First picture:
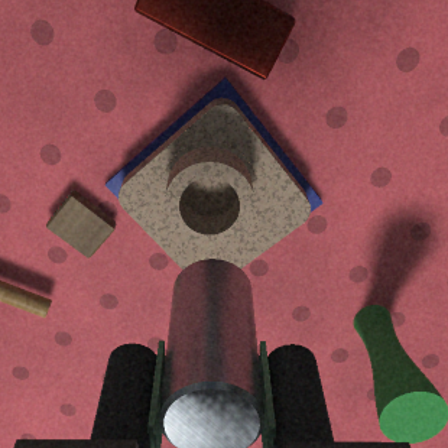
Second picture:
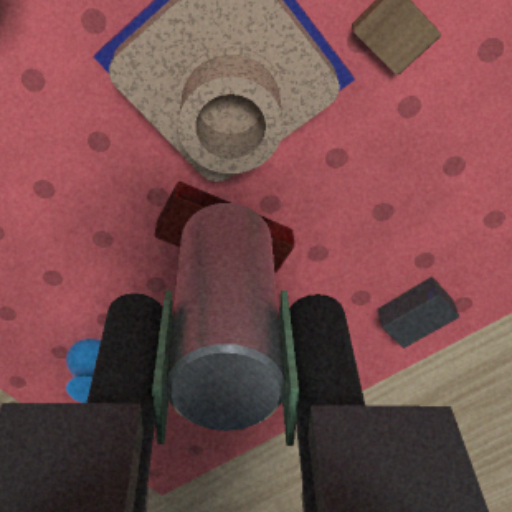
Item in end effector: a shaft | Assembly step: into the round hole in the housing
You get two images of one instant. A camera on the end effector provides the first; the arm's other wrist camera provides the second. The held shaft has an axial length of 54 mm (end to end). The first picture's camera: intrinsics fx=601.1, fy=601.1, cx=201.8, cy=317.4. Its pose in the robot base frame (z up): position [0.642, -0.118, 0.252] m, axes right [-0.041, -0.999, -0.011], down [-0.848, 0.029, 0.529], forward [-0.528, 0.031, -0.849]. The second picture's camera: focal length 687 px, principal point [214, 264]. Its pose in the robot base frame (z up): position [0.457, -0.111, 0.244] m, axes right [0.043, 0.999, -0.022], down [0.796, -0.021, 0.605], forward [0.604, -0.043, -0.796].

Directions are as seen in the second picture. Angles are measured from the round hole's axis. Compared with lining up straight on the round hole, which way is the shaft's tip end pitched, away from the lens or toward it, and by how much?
Away from the lens, 3°
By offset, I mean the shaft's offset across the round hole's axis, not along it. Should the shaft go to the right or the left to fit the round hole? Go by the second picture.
It should go to the right.
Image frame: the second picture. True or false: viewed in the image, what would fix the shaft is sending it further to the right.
True
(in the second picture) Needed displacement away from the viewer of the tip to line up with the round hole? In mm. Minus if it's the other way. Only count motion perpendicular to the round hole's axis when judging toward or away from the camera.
+0.4
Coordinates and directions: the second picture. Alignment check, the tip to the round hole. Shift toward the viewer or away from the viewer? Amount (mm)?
0.4 mm away
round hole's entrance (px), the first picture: [209, 206]
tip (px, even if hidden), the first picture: [212, 291]
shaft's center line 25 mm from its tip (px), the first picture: [212, 343]
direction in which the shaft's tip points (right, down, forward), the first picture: [0.02, -0.57, 0.82]
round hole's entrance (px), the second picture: [230, 127]
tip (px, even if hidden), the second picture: [226, 240]
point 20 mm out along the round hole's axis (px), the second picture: [230, 156]
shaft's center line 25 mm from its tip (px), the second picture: [226, 300]
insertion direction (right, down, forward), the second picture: [0.02, -0.61, 0.80]
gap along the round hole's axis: 64.8 mm
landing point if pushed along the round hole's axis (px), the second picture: [227, 126]
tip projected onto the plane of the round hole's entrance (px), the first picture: [211, 207]
